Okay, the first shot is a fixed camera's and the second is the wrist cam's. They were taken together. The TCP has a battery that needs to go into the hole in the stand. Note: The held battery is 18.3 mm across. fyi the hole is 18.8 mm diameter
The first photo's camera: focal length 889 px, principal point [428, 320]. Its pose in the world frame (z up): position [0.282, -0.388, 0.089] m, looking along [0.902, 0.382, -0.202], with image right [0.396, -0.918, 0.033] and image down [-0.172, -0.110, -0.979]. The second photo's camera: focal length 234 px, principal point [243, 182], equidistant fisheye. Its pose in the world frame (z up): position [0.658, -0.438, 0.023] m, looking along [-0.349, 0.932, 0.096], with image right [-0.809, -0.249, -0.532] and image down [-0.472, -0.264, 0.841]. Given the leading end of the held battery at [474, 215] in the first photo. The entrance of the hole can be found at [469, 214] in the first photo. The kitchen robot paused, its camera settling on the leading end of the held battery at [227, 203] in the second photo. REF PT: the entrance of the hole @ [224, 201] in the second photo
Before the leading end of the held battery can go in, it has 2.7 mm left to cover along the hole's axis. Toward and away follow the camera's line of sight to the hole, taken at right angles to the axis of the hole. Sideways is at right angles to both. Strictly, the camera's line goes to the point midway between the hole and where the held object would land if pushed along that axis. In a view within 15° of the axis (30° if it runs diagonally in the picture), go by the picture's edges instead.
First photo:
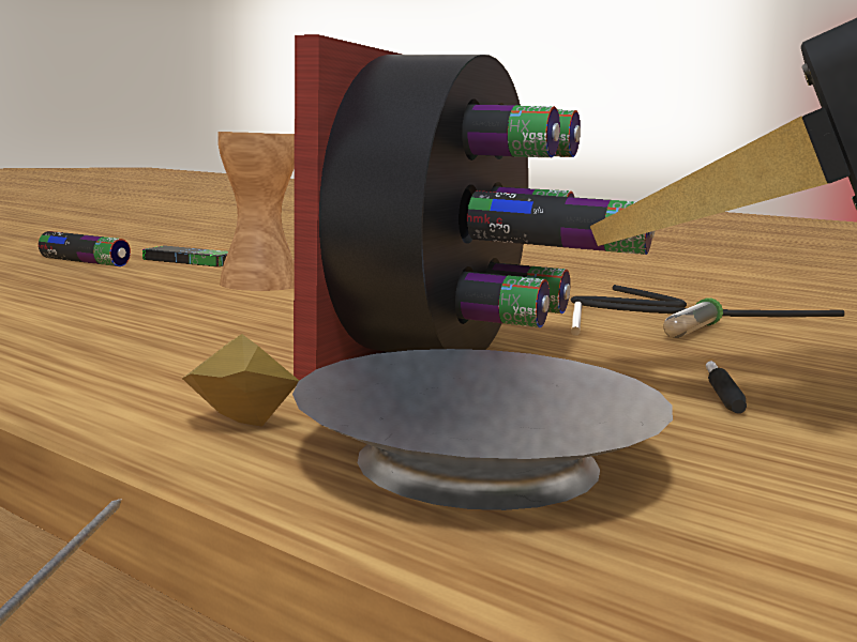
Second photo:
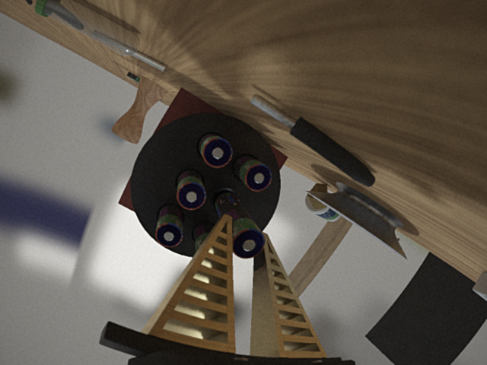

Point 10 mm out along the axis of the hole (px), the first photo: [494, 215]
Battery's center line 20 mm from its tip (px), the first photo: [526, 219]
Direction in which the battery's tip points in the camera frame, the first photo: [-0.93, -0.12, 0.36]
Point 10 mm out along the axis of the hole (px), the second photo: [227, 206]
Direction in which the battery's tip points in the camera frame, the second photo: [-0.24, -0.24, 0.94]
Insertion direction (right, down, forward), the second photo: [-0.25, -0.26, 0.93]
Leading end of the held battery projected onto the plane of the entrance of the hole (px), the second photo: [226, 202]
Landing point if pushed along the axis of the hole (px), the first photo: [468, 214]
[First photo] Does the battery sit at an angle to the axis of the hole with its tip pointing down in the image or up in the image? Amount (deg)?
1° up
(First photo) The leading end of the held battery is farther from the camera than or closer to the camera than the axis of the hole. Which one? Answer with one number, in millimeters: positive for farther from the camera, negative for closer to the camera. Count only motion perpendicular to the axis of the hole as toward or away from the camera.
-1
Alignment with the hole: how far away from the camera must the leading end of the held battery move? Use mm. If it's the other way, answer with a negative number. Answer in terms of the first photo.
+1
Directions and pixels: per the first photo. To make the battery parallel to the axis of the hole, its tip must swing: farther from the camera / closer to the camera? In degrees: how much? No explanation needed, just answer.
1° farther
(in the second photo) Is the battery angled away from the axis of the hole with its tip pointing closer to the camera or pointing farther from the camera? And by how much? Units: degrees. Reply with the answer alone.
1° farther
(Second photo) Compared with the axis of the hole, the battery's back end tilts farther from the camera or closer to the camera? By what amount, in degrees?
1° closer
